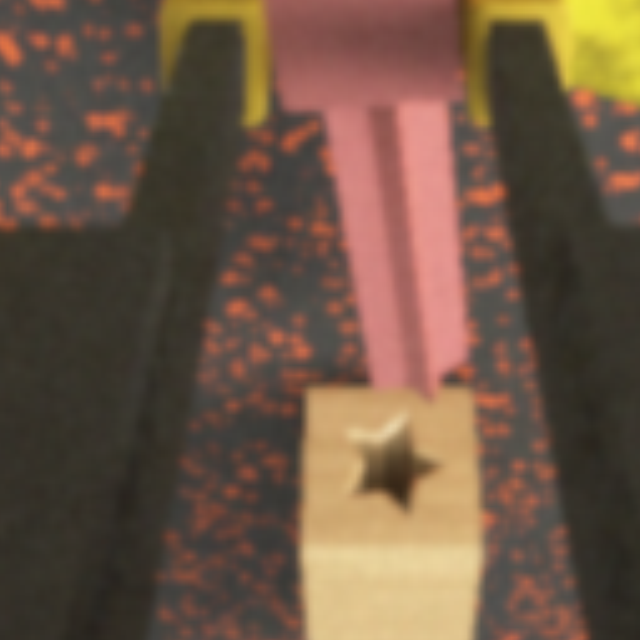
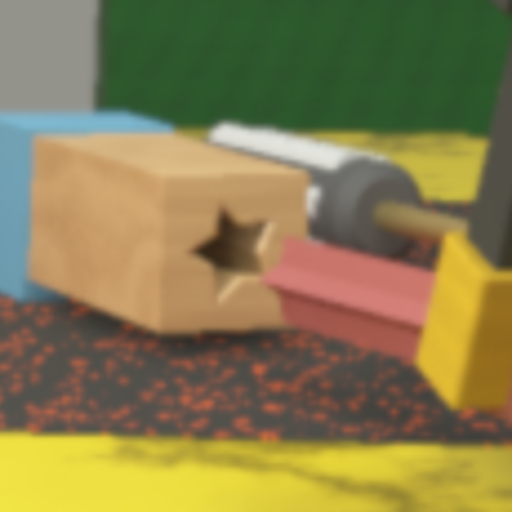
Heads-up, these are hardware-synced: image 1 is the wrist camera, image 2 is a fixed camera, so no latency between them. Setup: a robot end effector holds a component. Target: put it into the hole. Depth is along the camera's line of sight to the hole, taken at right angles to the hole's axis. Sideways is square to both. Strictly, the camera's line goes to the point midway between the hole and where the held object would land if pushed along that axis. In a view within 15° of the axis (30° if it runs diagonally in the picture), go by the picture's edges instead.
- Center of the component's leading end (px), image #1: [415, 360]
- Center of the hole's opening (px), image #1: [391, 463]
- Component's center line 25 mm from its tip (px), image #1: [403, 264]
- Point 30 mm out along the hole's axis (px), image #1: [393, 367]
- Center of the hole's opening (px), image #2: [234, 251]
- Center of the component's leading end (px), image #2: [296, 278]
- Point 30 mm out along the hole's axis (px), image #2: [308, 276]
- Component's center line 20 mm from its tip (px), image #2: [359, 295]
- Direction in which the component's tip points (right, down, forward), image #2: [-0.50, 0.01, 0.87]
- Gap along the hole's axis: 32 mm
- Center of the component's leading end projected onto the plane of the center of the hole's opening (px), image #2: [217, 251]
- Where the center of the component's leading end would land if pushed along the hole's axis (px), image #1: [411, 464]

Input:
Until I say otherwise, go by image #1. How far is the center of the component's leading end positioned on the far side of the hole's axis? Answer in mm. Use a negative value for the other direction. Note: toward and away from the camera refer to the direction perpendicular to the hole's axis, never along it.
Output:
0

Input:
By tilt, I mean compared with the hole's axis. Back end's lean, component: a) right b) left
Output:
b

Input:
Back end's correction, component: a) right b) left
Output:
a

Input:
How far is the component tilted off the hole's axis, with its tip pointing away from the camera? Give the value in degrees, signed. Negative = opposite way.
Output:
1

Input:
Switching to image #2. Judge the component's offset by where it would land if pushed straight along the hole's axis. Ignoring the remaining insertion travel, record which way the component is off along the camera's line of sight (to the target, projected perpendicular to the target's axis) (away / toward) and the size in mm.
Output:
Toward, 3 mm

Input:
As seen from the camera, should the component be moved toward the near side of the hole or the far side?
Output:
far
